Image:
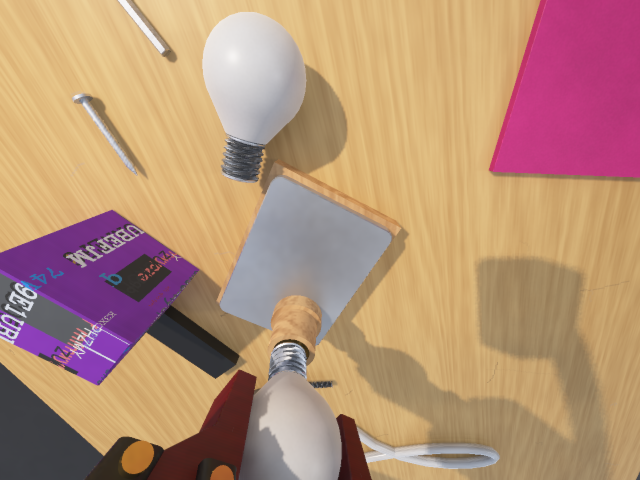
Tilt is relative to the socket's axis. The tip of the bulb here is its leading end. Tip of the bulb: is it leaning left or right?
Left.

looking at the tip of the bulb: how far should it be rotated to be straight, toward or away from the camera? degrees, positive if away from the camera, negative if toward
-5°

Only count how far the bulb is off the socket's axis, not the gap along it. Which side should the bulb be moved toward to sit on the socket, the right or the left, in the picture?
right
